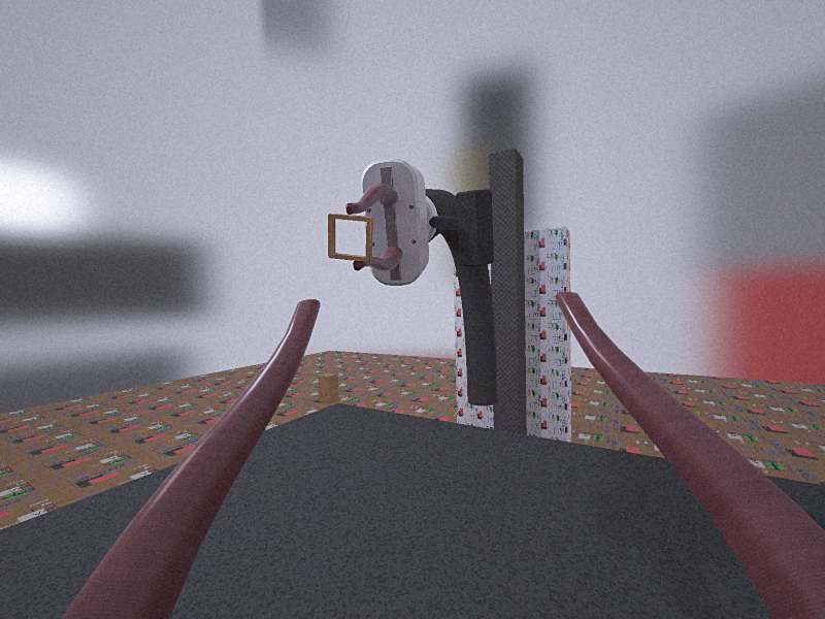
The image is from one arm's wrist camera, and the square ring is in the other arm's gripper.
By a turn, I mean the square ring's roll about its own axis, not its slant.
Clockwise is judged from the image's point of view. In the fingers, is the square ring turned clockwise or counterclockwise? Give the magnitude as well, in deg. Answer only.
clockwise, 9 deg
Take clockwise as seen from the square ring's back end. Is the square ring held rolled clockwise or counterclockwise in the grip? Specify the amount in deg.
counterclockwise, 9 deg
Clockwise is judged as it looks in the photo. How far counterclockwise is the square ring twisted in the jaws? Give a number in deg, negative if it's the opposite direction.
-9
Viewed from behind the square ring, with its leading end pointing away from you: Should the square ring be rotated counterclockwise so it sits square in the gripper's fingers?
no
